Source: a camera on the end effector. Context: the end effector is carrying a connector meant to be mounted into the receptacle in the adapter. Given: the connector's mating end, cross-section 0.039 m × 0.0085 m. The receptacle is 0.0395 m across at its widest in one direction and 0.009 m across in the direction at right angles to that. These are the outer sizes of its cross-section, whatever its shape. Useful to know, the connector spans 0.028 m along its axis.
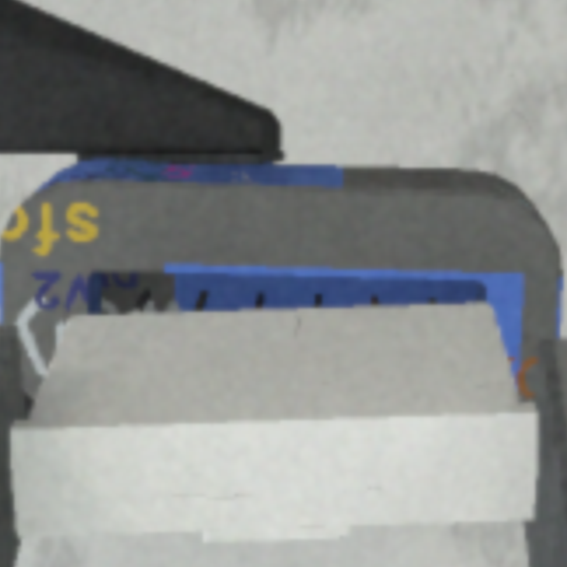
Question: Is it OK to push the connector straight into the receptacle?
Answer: Not yet. Tilt the connector's tail end 6.1 deg toward the top of the picture, pivoting on its leading end. Roll it 3.2 deg clockwise, as seen from its tail end. Then slide it straight in.
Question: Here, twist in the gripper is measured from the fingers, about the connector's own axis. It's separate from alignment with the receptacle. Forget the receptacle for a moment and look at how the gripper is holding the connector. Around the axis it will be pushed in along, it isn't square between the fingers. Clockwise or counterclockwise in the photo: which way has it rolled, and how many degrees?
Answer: counterclockwise, 3.2 degrees
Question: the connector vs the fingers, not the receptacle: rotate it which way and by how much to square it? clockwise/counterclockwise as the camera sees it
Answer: clockwise, 3.2°
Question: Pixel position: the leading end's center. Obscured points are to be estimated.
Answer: [282, 351]
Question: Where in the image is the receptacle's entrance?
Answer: [286, 319]
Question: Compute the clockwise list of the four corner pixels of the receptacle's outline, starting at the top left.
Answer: [86, 270], [487, 280], [483, 368], [86, 358]
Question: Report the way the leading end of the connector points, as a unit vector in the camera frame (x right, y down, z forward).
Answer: [-0.03, -0.30, 0.95]
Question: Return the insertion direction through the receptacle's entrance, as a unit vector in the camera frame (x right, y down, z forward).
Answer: [-0.02, -0.19, 0.98]
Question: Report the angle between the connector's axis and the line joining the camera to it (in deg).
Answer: 19.9 deg
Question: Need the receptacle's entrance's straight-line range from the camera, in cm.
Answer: 17.6 cm
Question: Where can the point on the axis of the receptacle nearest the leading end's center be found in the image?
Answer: [282, 349]
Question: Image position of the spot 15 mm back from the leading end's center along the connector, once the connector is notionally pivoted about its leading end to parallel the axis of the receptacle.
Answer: [276, 394]
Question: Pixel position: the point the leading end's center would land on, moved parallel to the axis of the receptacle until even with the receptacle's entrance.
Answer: [286, 321]
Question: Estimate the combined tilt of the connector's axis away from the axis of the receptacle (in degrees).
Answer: 6.1 deg
